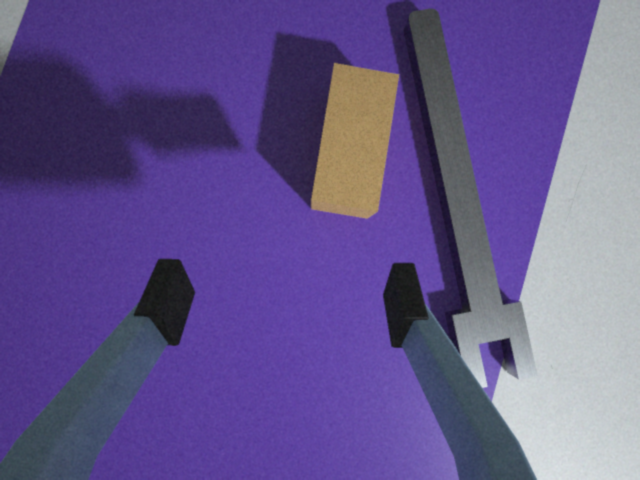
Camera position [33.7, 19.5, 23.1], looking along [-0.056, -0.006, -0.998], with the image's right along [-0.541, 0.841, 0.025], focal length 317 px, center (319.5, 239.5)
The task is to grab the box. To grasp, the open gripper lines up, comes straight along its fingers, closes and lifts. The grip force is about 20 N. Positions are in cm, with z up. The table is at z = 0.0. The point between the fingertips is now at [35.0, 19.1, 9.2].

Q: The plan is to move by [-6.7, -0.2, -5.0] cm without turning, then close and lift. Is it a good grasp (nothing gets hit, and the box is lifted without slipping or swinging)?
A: Yes.

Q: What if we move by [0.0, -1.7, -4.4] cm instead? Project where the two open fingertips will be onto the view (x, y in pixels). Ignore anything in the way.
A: [193, 255] and [344, 257]

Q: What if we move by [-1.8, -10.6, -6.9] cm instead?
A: [108, 159] and [240, 162]
